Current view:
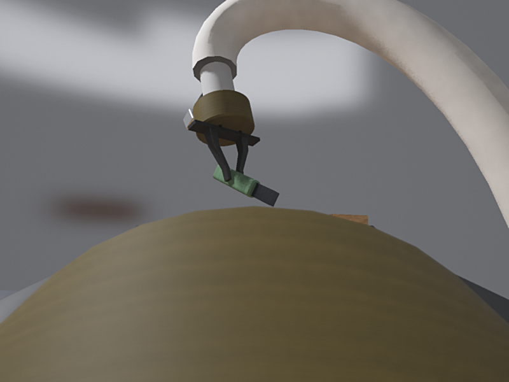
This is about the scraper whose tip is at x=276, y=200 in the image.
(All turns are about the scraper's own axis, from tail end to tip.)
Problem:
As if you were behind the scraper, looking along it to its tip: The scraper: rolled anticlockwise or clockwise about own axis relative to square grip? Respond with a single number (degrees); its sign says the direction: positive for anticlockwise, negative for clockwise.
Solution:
12.0
